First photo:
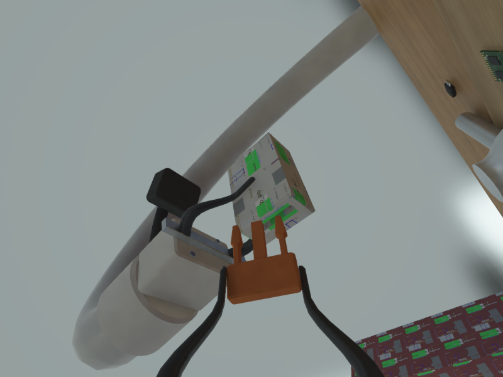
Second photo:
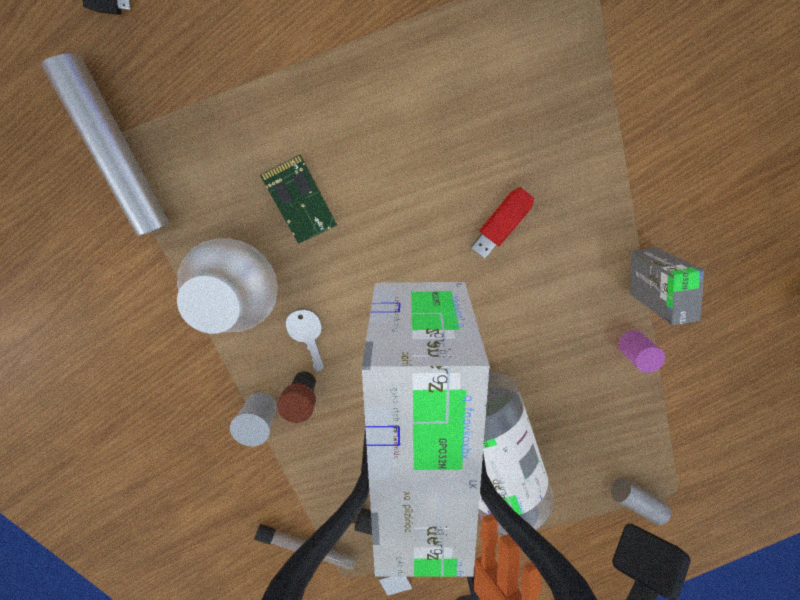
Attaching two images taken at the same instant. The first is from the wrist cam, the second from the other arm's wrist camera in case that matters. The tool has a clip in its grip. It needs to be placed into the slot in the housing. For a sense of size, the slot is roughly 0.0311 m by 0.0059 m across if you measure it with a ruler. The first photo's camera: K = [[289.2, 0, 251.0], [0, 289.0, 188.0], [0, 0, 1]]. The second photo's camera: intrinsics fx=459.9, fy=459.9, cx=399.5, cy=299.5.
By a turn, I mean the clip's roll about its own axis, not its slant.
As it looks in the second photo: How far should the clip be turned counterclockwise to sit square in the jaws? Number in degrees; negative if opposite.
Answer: 14
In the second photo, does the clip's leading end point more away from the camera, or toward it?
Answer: toward
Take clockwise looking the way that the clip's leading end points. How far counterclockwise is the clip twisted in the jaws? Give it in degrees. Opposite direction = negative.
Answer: 14
